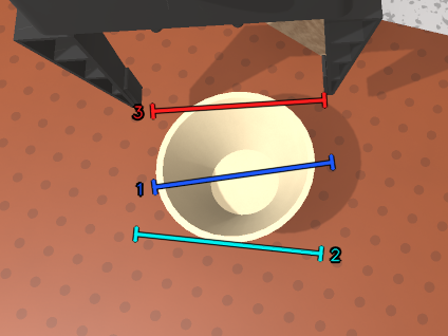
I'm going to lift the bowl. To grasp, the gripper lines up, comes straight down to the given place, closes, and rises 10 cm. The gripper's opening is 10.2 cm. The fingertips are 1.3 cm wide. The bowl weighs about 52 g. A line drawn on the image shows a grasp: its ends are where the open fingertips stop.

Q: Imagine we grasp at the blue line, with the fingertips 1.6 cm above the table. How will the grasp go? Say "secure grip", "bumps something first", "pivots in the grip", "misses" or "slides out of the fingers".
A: secure grip
